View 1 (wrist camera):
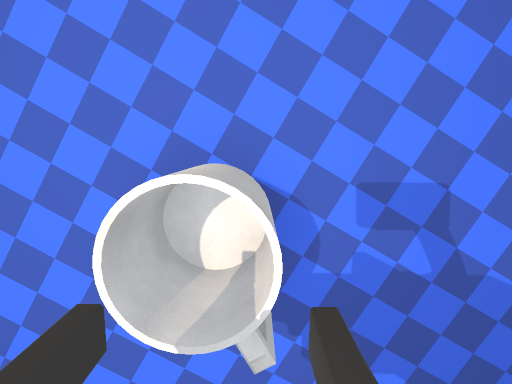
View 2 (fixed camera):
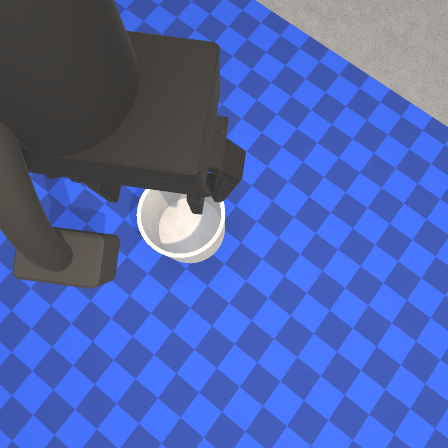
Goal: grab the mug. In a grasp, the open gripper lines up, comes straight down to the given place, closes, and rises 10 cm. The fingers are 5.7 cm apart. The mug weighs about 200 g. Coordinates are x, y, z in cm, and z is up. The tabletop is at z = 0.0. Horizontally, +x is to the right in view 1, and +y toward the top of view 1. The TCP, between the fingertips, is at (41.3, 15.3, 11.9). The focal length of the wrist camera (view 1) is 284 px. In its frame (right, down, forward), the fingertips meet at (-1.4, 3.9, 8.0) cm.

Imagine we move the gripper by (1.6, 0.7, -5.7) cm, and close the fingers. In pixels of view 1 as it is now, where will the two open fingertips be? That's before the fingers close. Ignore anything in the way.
(201, 240) and (321, 242)

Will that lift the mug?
Yes
